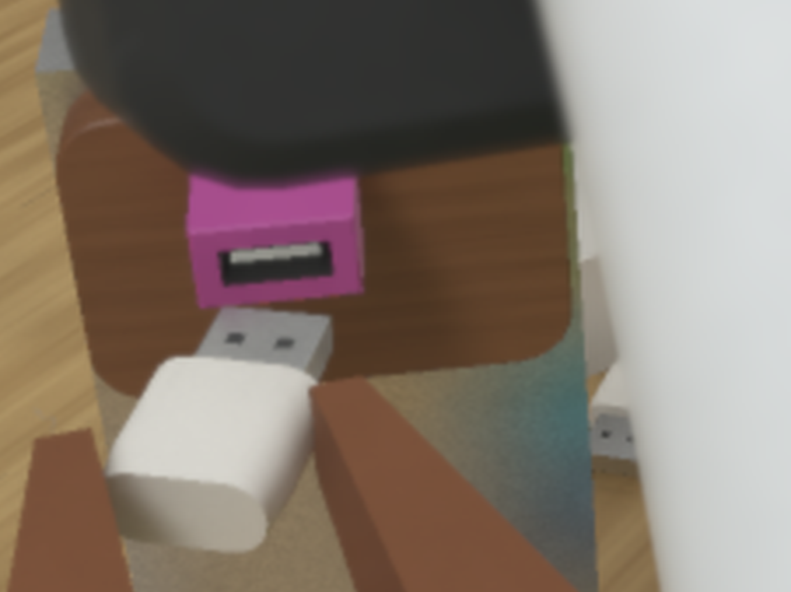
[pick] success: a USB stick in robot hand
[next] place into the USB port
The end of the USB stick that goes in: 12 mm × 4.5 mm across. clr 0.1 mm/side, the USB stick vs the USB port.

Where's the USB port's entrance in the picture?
[276, 263]

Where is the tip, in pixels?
[278, 327]

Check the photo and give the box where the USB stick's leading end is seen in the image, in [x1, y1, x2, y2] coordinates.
[222, 304, 334, 349]

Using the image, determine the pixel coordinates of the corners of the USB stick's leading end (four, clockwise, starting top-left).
[222, 304], [331, 315], [334, 349], [225, 338]

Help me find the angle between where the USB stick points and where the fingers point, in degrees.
29°

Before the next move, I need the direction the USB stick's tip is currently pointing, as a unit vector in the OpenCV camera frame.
[0.13, -0.50, 0.86]

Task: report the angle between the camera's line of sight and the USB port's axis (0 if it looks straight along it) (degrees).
33°

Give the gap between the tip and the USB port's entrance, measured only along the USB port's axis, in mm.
8 mm

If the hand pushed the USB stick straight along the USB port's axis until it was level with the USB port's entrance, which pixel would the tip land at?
[279, 286]

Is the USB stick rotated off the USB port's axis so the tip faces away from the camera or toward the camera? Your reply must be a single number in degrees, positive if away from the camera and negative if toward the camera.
-2

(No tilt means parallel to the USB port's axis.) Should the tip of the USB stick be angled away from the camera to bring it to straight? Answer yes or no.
yes

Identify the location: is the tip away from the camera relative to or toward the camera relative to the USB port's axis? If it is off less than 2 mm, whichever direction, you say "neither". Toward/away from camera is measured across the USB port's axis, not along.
away

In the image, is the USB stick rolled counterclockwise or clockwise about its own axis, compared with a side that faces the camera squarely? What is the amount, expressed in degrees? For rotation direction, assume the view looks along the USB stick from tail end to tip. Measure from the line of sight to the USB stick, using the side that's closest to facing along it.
counterclockwise, 26°
